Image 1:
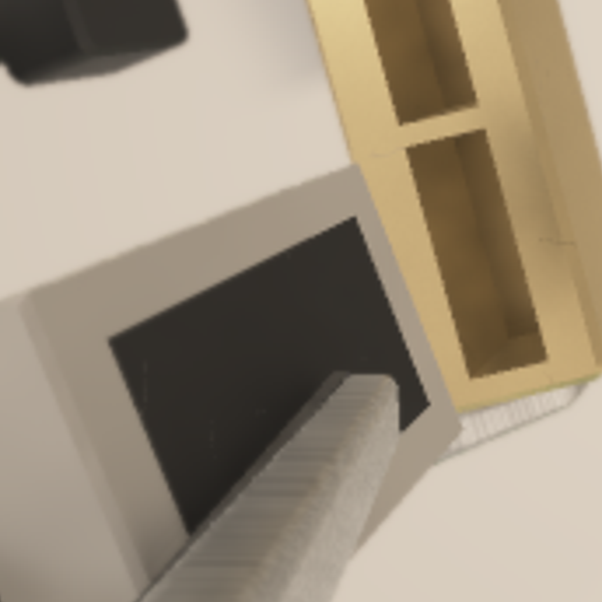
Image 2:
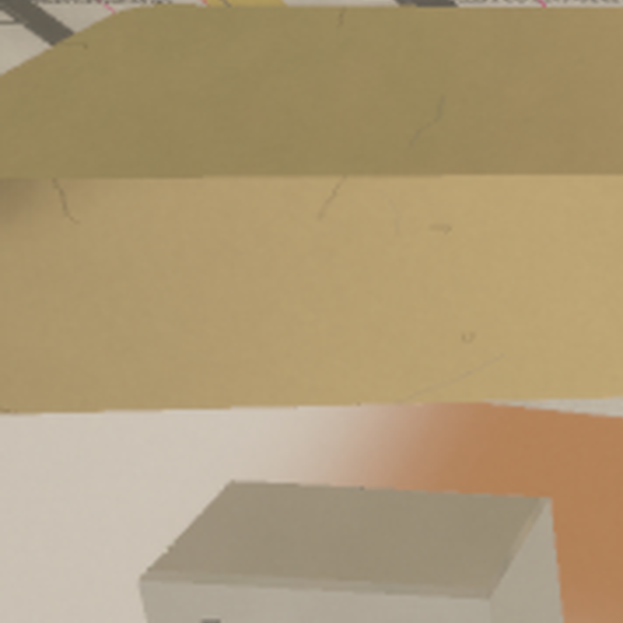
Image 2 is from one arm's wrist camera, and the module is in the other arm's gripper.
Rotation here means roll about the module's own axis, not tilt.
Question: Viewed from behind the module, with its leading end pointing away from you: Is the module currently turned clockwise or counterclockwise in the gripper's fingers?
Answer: counterclockwise

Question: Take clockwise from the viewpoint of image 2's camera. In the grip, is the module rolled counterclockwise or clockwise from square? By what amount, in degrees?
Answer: 21° clockwise

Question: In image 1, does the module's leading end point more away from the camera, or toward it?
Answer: away

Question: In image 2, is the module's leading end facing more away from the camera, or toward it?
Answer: toward

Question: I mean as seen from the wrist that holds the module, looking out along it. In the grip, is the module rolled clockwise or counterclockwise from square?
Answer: counterclockwise

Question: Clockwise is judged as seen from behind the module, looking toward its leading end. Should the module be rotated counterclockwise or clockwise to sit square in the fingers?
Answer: clockwise
